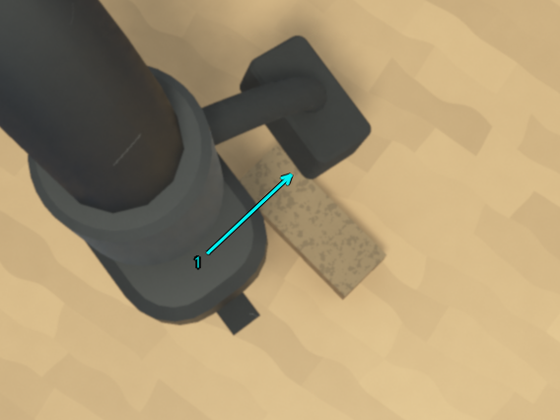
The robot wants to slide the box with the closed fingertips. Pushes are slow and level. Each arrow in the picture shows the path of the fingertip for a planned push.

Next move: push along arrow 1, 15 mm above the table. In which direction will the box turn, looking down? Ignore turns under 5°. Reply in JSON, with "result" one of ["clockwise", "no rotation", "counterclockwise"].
{"result": "clockwise"}
